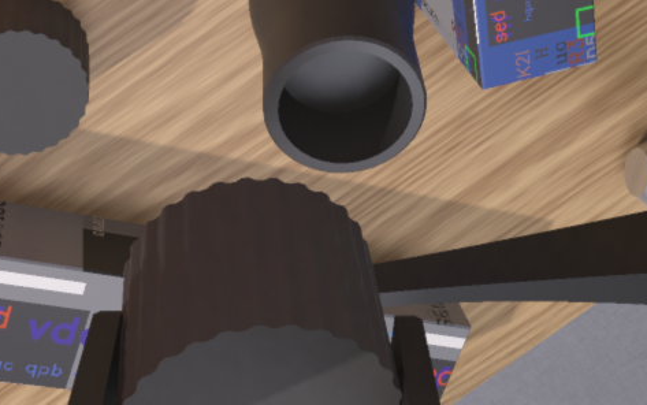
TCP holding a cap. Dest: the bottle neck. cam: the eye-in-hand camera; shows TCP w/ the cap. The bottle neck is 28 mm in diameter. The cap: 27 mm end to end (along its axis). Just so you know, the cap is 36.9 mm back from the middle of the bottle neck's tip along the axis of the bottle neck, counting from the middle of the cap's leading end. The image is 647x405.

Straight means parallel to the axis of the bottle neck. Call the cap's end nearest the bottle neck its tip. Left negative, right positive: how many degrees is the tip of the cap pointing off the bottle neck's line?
-4°
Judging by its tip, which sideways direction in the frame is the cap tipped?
Left
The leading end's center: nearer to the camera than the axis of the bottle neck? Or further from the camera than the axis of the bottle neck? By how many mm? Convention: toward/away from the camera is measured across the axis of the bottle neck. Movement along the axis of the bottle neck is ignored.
1.7 mm further
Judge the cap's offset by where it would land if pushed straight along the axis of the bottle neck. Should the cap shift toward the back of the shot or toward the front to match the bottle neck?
Toward the front
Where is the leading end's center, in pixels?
(249, 275)
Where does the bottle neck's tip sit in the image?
(345, 108)
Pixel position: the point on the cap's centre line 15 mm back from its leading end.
(255, 357)
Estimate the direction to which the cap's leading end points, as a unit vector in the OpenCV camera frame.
[-0.17, -0.47, 0.87]
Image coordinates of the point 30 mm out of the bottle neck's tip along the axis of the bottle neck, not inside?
(360, 224)
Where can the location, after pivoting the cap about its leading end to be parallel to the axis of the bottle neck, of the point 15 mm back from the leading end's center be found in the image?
(248, 357)
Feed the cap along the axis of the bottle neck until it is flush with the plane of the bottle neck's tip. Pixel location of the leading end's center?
(250, 123)
